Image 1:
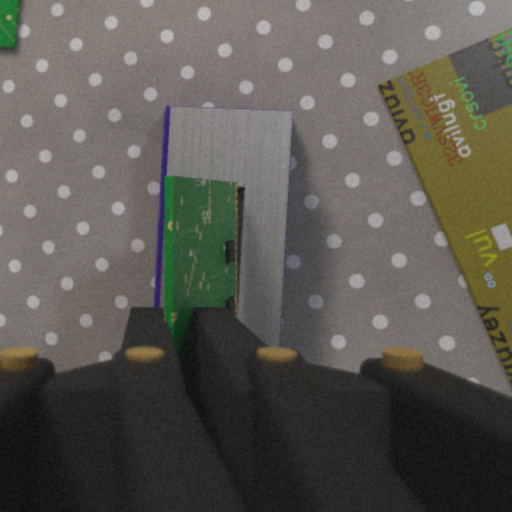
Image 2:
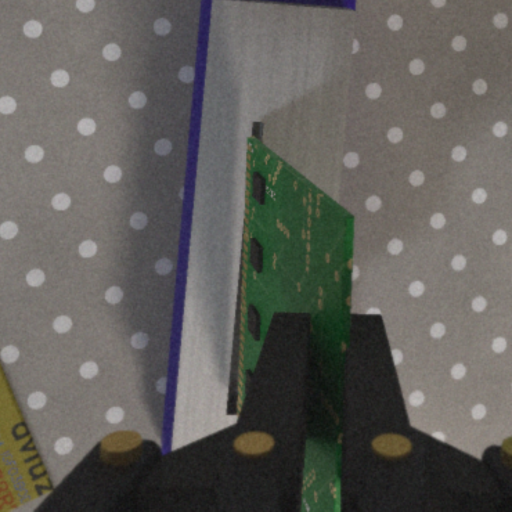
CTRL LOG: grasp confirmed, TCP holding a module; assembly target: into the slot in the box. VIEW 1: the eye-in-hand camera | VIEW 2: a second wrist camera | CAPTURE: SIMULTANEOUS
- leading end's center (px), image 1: (234, 309)
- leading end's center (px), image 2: (245, 286)
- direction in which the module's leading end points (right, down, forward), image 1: [0.35, 0.01, 0.94]
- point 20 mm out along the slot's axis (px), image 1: (237, 325)
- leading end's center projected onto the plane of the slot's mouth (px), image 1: (233, 304)
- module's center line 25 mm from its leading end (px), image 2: (275, 333)
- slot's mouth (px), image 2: (244, 268)
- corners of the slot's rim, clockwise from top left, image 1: (235, 187), (244, 188), (231, 432), (222, 431)

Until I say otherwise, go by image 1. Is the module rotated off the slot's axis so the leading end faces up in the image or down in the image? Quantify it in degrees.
0 degrees

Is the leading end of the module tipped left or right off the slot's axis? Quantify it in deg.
13 degrees right
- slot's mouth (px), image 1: (233, 310)

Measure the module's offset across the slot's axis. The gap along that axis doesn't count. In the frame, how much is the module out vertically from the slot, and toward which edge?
2 mm, toward the top edge

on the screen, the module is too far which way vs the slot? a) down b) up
b
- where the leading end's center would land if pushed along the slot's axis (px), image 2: (244, 275)
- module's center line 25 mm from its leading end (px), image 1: (214, 328)

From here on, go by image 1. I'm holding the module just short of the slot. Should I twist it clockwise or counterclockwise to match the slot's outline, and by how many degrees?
Clockwise, 3 degrees.

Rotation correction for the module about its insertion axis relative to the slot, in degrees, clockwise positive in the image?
+3
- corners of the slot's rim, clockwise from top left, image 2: (252, 123), (263, 123), (237, 413), (226, 413)
